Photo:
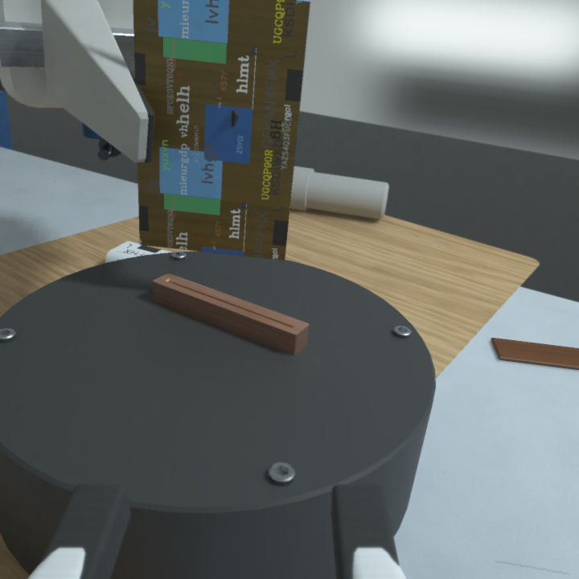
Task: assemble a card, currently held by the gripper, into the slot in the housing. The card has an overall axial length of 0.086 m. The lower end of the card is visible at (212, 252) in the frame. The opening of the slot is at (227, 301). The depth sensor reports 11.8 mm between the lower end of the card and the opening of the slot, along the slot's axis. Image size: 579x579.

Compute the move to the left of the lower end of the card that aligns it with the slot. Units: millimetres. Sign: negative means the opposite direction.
-6
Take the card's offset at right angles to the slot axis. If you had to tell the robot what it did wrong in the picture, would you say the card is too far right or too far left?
I'd say it's too far left.
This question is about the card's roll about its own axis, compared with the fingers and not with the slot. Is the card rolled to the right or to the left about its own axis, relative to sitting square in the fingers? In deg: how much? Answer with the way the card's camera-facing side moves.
Left, 32°
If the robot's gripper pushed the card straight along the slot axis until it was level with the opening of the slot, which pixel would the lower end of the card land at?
(211, 281)
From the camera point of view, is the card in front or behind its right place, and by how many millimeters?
Behind, 16 mm
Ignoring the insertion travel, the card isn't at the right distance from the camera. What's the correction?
Bring it closer to the camera.
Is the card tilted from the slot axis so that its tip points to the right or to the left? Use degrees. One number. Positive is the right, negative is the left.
-1
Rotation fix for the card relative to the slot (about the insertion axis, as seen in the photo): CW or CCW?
CW
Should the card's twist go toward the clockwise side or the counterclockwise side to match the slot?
clockwise
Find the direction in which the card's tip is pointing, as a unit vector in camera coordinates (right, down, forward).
[-0.09, 0.89, 0.45]
